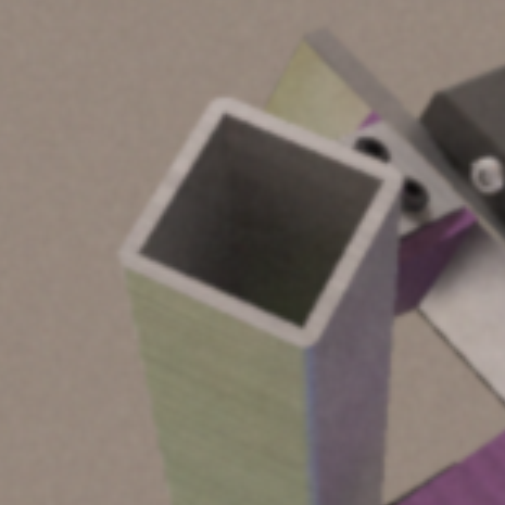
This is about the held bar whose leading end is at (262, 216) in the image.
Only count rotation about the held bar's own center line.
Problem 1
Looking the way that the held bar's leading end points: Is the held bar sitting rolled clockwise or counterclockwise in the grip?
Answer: Clockwise
